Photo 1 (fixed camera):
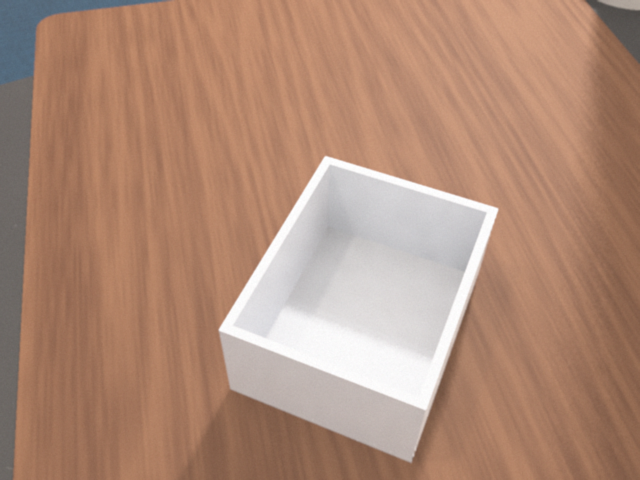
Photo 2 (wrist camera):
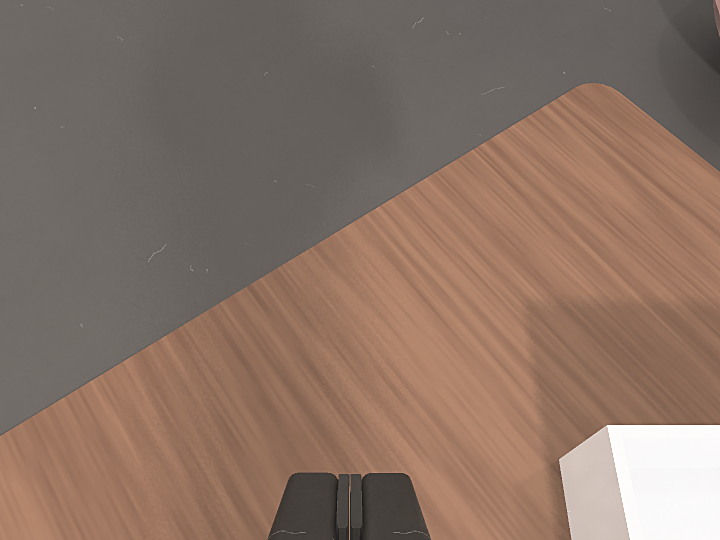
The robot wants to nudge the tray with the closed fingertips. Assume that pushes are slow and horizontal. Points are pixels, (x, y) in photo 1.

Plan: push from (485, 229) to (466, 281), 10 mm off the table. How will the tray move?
It slides, and turns clockwise by about 10° (seen from above).
